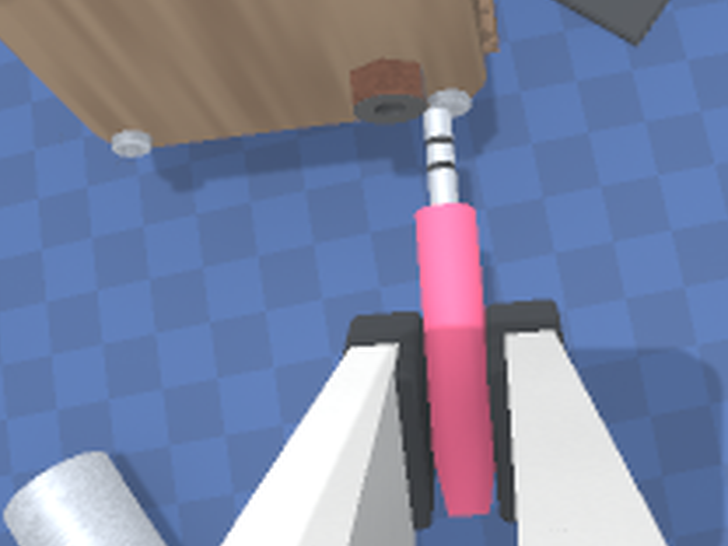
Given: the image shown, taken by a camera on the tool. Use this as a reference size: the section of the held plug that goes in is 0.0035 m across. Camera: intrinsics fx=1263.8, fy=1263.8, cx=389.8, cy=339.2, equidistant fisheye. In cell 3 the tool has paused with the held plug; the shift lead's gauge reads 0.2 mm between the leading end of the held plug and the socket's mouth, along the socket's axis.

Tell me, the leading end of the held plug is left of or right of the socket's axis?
Right
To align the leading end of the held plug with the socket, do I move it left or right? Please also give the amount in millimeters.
6 mm left
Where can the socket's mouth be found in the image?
x=390, y=109
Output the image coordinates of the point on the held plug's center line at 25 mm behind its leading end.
x=452, y=297
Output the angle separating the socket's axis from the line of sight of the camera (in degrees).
66.6
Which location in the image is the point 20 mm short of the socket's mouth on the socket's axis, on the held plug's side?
x=400, y=258
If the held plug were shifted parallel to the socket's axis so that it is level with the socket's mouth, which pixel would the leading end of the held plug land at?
x=436, y=108
